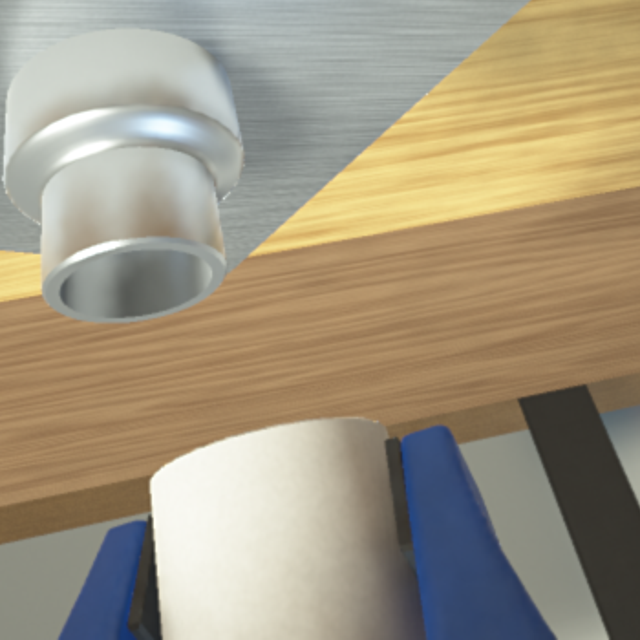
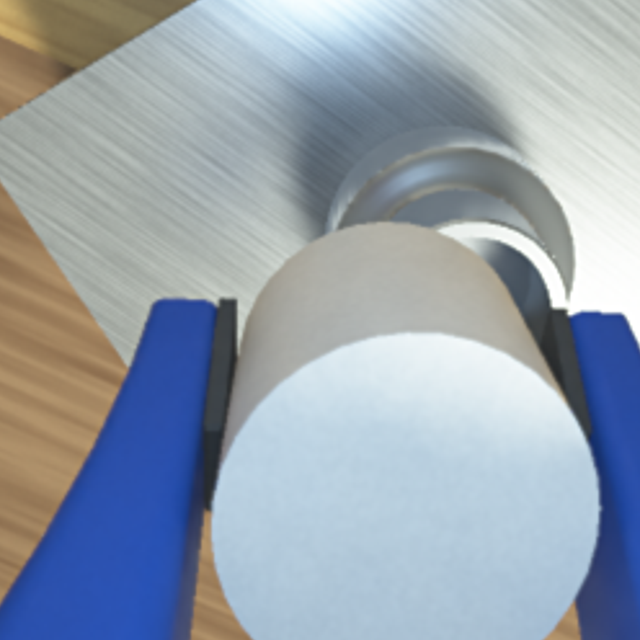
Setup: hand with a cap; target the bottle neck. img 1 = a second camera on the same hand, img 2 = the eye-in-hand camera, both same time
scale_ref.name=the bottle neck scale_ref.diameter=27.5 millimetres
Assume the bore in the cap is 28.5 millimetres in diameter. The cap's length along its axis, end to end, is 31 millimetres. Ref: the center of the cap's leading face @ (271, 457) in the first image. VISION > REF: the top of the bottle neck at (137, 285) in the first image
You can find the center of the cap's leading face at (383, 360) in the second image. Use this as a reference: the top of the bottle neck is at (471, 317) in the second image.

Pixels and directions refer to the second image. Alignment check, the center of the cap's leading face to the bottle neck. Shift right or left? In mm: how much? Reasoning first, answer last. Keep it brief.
Leading end at (383, 360), bottle neck at (471, 317)
Gap along the axis ≈ 27.3 mm
Pushed straight on, it lands at (369, 275)
Its miss has a component of 86.9 px left
Scale that way ≈ 7.39 px/mm
Offset = 86.9 / 7.39 = 11.8 mm
Final answer: 11.8 mm right

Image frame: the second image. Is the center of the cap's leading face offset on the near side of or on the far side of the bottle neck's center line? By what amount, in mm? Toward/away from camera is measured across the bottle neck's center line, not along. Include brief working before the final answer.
The second image: leading end at (383, 360), bottle neck at (471, 317)
The first image: leading end at (271, 457), bottle neck at (137, 285)
Let g be the gap along the axis, d the offset away from the second image's camera, and s the offset to the right in the second image
s ≈ -11.8 mm
In the second image it looks 0.7 mm out along the axis: 0.39 g + 0.92 d + 0.09 s = 0.7
In the first image it looks 23.9 mm out along the axis: 0.91 g - 0.29 d + 0.31 s = 23.9
Solving: g = 27.2 mm, d = -9.6 mm
Final answer: 9.6 mm to the near side
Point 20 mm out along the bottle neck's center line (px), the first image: (148, 424)
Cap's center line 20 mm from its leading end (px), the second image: (398, 453)
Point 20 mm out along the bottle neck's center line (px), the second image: (497, 381)
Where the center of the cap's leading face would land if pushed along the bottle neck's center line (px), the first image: (237, 266)
